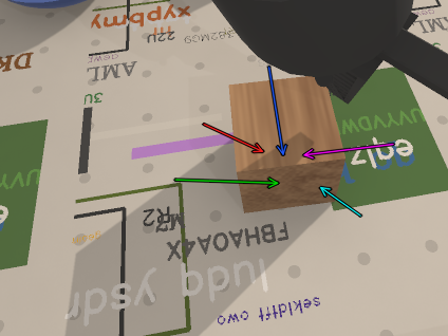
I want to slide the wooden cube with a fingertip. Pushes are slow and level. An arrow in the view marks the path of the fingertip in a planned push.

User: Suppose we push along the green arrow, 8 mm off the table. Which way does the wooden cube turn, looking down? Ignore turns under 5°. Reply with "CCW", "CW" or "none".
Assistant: CCW
